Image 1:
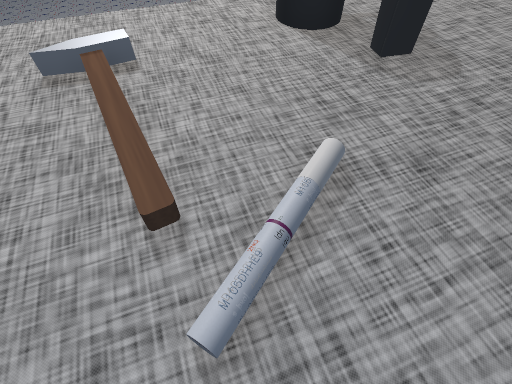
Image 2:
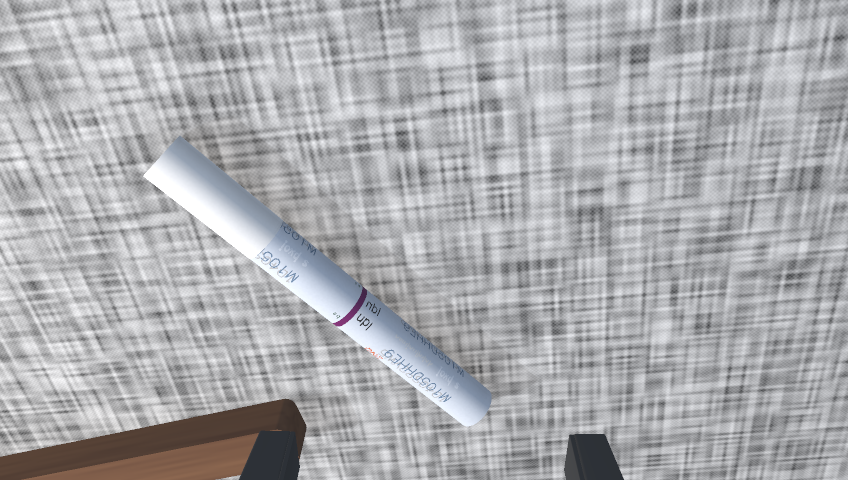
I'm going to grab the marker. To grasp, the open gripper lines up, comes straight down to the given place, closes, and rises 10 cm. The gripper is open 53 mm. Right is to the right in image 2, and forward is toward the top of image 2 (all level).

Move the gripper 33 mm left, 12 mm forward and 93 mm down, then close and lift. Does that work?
No.

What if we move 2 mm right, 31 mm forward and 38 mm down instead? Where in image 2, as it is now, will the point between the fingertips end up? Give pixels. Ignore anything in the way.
(442, 221)

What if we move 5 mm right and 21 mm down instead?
(454, 376)

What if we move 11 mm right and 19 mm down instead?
(479, 383)

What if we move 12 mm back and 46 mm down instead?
(434, 348)
